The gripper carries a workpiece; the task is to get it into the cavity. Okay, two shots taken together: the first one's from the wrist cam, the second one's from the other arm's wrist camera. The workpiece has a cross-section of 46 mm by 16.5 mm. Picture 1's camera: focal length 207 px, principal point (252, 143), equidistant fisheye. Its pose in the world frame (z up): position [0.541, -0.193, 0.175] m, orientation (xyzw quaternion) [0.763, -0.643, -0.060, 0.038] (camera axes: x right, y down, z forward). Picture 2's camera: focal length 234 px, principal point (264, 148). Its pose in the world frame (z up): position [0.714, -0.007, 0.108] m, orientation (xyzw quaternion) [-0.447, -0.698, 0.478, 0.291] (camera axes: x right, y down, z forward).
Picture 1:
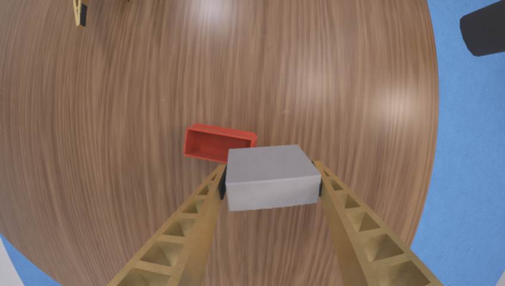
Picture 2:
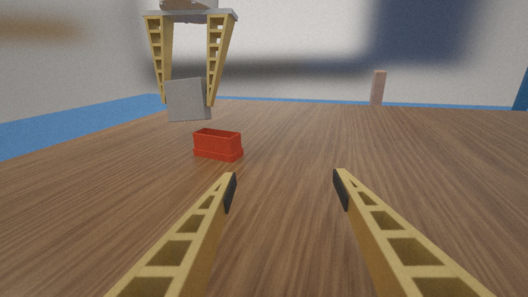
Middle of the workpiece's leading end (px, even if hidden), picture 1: (263, 157)
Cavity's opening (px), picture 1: (216, 147)
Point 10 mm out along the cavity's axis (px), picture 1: (213, 149)
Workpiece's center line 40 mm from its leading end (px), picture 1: (273, 188)
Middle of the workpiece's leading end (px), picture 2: (190, 120)
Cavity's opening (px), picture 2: (216, 132)
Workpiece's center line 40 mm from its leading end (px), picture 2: (186, 85)
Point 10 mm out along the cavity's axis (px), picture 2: (215, 124)
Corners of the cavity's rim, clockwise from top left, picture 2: (193, 132), (204, 127), (239, 132), (229, 138)
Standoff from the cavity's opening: 10.5 mm
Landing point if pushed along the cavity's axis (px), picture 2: (191, 129)
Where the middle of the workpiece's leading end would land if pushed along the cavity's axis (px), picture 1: (263, 154)
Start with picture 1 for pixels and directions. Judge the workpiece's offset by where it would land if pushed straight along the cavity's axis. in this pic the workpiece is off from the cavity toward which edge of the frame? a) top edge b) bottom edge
b
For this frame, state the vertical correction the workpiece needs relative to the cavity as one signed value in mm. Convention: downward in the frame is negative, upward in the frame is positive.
+5.3 mm
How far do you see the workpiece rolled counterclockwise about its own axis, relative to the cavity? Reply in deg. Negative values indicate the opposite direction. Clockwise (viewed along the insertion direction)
13
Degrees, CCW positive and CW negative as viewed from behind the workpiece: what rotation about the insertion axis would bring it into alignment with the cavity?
-13°
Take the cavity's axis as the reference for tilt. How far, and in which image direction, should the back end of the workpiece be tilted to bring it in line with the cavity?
6° to the left
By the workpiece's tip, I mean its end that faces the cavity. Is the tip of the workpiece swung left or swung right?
It's swung left.
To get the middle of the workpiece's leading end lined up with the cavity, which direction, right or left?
Left
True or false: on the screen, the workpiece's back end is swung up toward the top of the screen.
False
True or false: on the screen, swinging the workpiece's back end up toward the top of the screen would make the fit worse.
False
